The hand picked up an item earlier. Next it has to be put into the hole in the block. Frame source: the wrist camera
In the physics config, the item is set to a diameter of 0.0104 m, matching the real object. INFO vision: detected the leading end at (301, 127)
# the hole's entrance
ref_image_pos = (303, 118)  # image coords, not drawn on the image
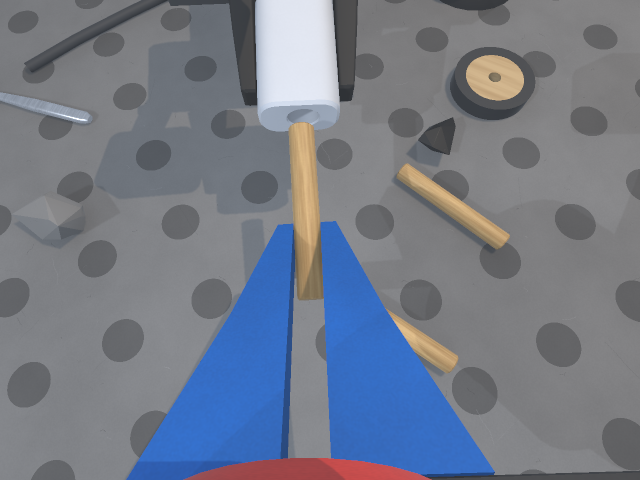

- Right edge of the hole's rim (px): (318, 117)
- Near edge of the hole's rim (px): (302, 109)
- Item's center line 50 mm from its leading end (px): (308, 248)
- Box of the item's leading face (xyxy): [289, 121, 312, 133]
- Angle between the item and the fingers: 41°
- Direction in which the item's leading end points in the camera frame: [-0.06, -0.98, 0.19]
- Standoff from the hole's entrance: 6.3 mm
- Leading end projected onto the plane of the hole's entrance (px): (300, 113)
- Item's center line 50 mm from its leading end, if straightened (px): (307, 249)
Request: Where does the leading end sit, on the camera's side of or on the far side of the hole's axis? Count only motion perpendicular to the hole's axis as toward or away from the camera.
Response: Camera's side
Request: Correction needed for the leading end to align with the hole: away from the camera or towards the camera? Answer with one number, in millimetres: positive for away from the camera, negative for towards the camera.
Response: +3.9
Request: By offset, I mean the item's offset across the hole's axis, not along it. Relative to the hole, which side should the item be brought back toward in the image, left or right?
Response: Right
